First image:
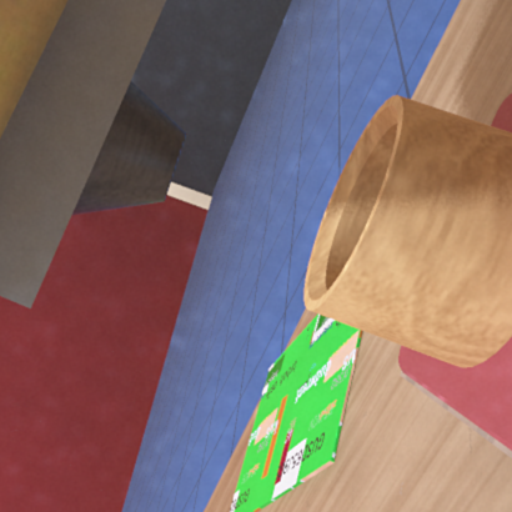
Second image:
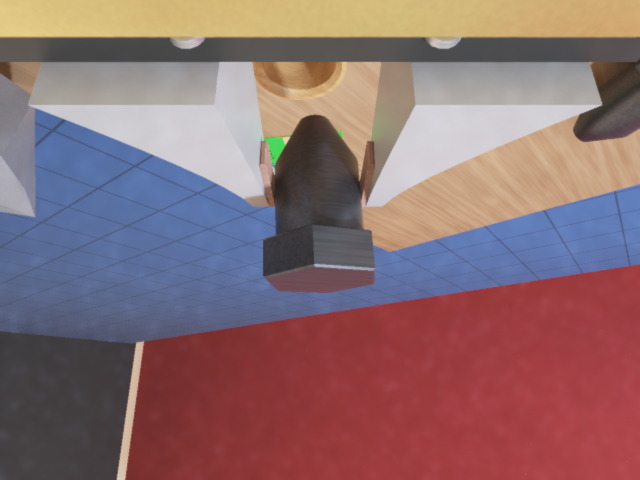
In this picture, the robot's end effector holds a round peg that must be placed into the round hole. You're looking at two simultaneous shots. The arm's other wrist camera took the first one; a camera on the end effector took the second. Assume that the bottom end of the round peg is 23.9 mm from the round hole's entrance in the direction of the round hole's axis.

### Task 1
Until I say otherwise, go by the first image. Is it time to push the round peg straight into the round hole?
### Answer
Not yet. Tilt the round peg's tail end 3° toward the top of the picture, pivoting on its tip. Move the round peg 3.3 mm toward the top of the picture and 4.2 mm away from the viewer. Then guide it straight in.
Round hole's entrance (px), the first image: (349, 203)
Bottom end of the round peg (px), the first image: (175, 167)
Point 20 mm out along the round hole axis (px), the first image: (210, 154)
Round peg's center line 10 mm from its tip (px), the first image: (106, 146)
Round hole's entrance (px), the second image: (298, 68)
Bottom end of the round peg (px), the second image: (314, 124)
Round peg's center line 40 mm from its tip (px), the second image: (320, 249)
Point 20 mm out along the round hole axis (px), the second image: (298, 118)
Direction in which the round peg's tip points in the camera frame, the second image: [-0.05, -0.94, 0.32]
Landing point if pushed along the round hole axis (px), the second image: (313, 63)
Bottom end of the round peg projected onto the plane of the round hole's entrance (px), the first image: (346, 229)
